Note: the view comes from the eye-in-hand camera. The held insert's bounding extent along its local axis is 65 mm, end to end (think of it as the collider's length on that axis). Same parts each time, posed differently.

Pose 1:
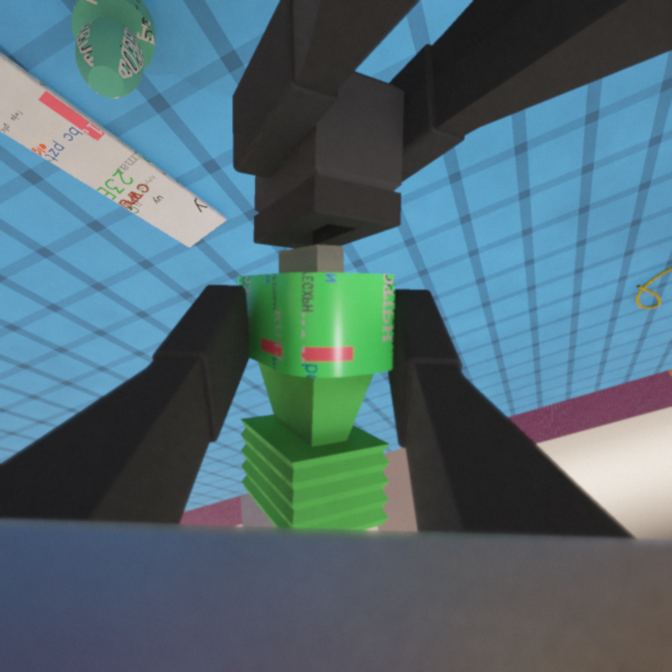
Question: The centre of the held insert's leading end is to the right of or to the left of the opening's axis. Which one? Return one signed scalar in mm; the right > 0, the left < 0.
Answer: -3
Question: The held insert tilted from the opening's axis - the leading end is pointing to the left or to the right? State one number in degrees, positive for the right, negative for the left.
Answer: -1
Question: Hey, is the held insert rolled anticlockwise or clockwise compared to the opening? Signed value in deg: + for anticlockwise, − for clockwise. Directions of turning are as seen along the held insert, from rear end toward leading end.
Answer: 0
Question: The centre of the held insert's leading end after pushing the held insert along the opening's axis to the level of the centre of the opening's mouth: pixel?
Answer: [309, 234]

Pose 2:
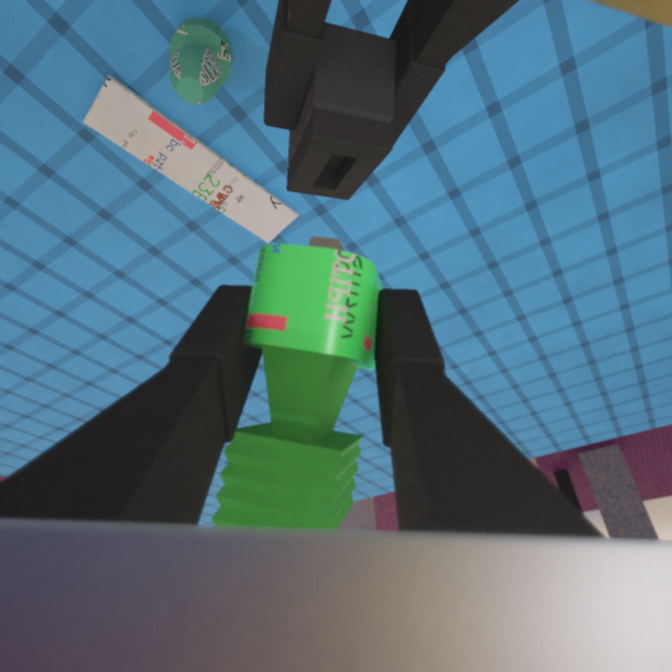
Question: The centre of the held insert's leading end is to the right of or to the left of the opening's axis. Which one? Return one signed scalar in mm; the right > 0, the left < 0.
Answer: 1
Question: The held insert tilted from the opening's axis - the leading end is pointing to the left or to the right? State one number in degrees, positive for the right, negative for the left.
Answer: 7
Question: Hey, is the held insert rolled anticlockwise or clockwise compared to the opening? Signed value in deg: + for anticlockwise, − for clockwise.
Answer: 27
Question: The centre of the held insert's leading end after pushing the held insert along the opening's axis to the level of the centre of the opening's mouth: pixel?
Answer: [338, 144]

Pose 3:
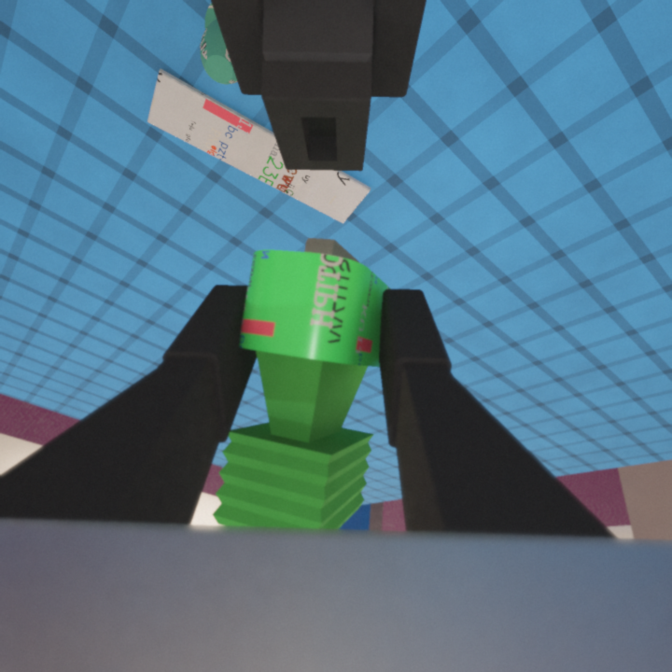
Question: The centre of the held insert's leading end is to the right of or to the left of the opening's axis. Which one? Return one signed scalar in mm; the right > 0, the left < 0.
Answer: 4
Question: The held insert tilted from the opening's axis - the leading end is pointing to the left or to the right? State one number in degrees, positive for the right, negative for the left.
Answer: 7
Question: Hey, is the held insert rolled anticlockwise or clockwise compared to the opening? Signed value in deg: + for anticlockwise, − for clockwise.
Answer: 18
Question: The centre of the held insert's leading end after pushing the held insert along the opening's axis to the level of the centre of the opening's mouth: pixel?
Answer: [338, 152]

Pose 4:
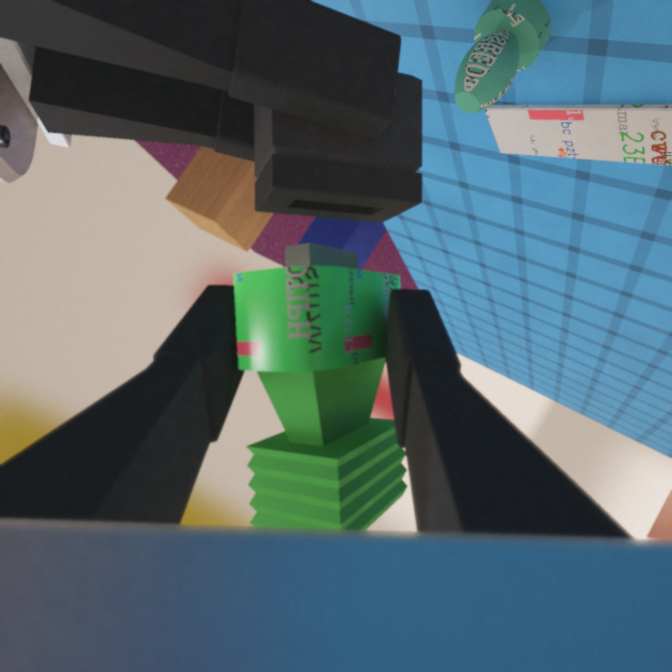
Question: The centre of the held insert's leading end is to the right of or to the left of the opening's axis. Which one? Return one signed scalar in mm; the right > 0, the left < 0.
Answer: -3
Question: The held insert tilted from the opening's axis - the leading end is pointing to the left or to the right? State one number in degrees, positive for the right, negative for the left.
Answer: -2
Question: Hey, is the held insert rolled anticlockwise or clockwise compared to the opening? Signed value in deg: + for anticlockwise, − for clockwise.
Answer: -39
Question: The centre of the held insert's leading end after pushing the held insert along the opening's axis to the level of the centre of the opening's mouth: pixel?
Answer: [323, 203]

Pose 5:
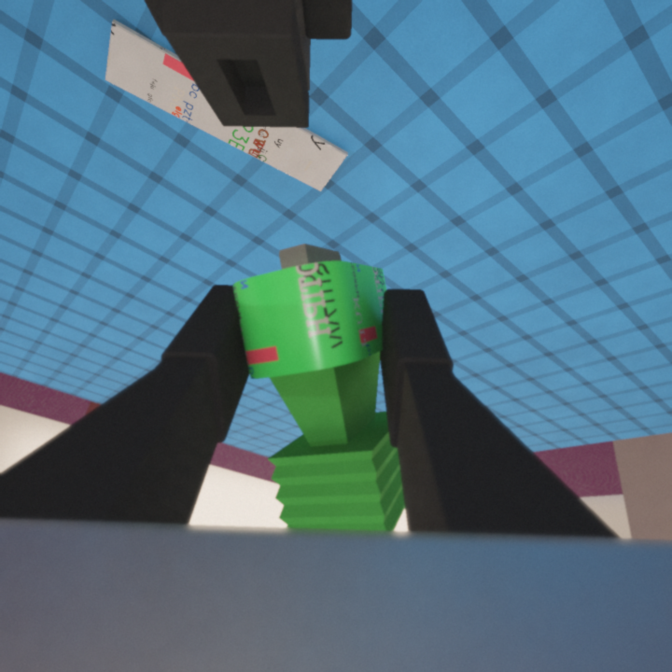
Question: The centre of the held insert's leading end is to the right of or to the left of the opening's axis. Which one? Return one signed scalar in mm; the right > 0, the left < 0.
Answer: 14
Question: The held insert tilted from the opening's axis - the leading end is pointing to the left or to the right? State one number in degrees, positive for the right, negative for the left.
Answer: -12
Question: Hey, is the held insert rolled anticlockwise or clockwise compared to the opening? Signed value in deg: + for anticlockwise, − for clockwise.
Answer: 20
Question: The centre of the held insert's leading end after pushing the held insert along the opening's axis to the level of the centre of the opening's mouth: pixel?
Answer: [314, 125]

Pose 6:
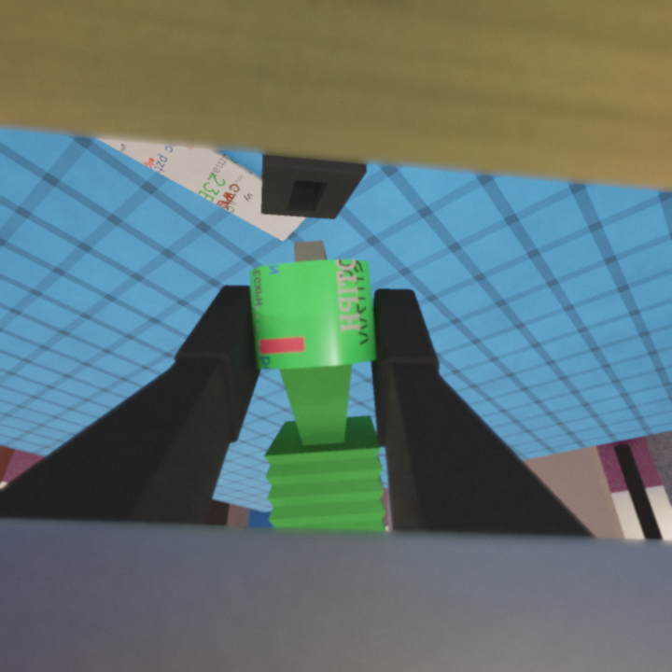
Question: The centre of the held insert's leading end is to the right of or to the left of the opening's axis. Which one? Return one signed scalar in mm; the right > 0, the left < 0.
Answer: 2
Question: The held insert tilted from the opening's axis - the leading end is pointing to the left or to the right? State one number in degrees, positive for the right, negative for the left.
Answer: -6
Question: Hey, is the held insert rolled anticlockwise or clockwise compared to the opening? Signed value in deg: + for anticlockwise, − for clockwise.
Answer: 11
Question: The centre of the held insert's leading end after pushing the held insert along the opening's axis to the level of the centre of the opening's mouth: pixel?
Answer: [313, 198]

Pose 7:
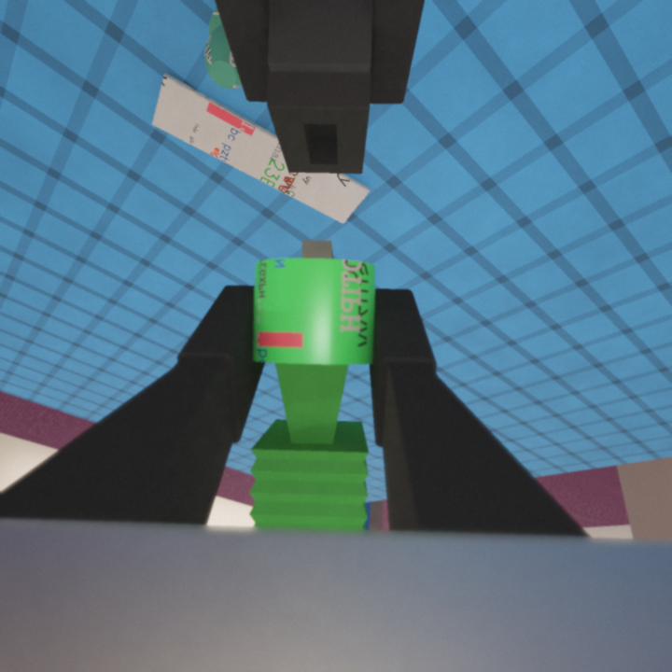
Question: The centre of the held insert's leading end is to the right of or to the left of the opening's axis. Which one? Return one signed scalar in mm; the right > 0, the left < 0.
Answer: 0
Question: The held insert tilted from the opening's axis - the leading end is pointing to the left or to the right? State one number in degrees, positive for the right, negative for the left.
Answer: 0
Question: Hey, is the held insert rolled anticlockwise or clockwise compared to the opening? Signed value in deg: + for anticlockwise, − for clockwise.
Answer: 0
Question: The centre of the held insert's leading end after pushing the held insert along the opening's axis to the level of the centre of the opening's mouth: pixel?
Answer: [322, 146]

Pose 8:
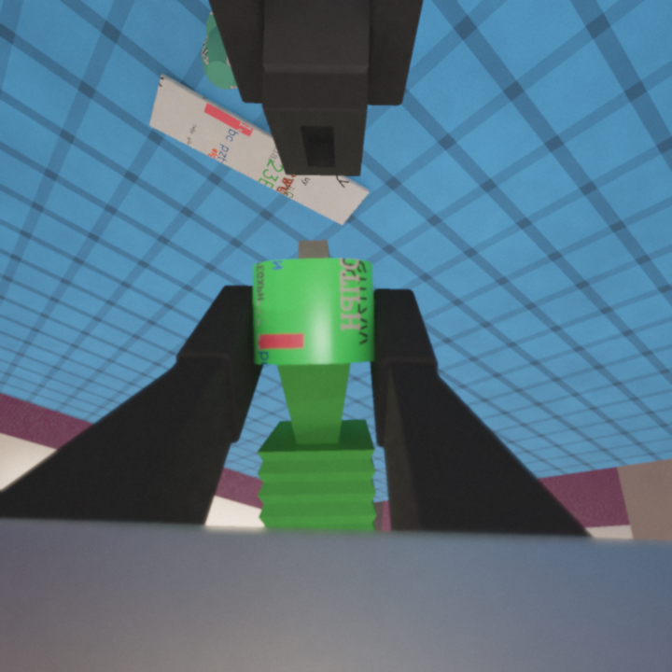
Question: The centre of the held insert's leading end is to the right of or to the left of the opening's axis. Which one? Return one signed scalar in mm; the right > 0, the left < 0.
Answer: 0
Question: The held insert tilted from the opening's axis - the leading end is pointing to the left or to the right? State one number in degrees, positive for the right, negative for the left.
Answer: -3
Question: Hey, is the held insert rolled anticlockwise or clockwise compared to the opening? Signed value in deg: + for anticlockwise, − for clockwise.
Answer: 0
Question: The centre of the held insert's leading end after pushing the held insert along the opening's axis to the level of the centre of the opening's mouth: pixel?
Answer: [318, 152]
